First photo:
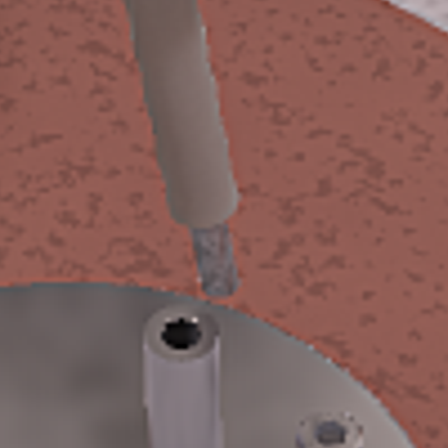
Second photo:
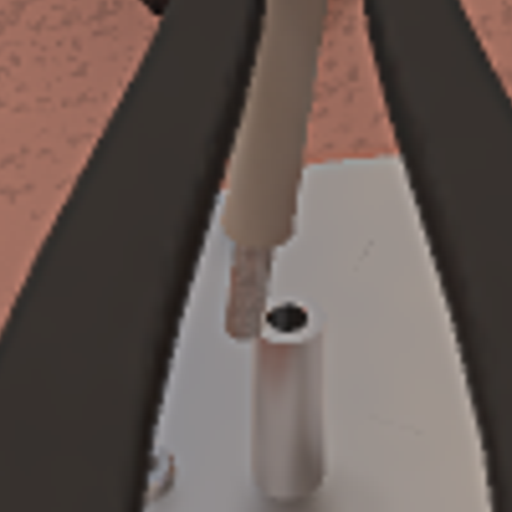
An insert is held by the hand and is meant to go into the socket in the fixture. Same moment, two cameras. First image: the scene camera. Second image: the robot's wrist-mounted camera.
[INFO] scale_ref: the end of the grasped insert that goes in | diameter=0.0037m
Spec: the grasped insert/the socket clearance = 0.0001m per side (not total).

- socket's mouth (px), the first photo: (181, 333)
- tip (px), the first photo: (220, 285)
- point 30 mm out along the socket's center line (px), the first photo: (174, 116)
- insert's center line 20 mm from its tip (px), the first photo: (191, 144)
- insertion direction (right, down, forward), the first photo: [-0.01, 0.64, 0.76]
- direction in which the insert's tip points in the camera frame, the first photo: [0.11, 0.63, 0.77]
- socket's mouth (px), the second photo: (287, 317)
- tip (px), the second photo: (243, 327)
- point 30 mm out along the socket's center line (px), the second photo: (286, 56)
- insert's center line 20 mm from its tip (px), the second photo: (267, 154)
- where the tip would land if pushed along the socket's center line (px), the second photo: (243, 346)
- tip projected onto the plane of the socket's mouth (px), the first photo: (220, 300)
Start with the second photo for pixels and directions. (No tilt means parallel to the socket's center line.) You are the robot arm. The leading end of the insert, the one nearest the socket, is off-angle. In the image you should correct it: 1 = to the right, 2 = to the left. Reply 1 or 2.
1
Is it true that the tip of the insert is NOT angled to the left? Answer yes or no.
no
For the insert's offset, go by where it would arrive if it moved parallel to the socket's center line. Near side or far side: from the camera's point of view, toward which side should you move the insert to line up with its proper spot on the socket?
Far side
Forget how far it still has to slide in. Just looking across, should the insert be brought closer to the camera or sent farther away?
farther away
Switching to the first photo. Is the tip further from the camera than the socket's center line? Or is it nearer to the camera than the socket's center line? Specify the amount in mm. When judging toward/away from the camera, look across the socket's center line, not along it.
4.1 mm further
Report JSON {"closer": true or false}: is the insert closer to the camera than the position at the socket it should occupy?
{"closer": false}
